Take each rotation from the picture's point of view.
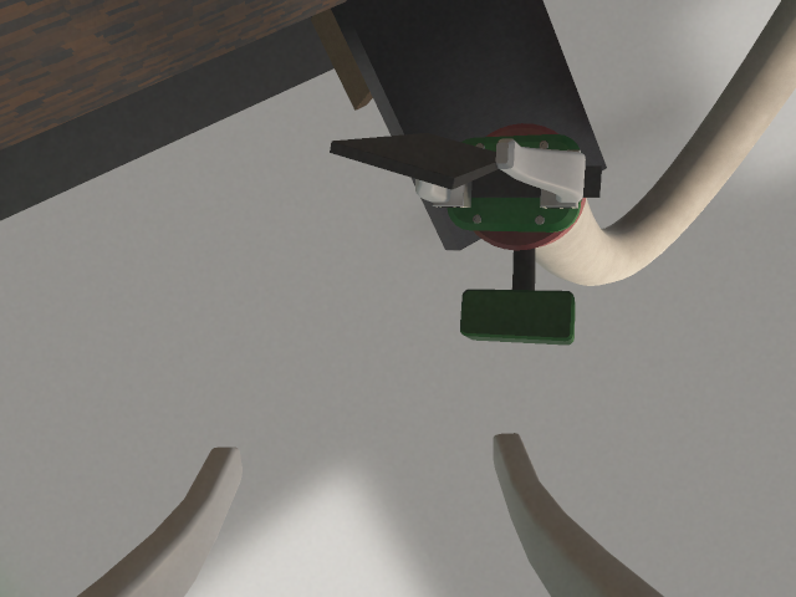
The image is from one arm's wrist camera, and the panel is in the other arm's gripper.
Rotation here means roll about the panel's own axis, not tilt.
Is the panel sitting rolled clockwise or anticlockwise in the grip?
clockwise
